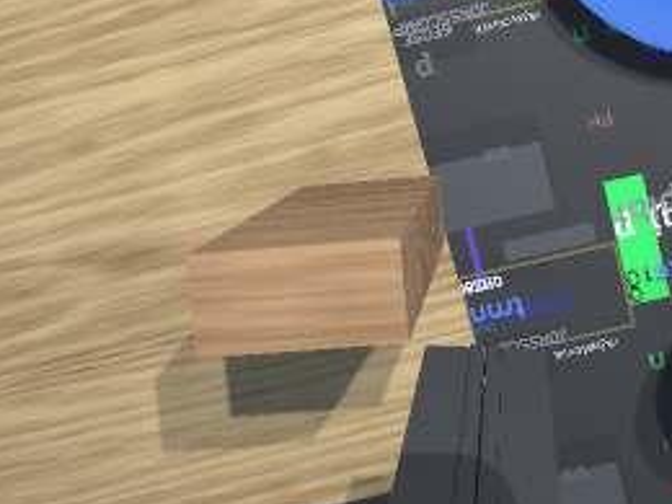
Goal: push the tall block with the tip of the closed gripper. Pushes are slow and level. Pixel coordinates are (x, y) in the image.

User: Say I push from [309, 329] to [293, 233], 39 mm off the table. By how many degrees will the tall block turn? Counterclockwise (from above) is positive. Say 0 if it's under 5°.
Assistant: -42
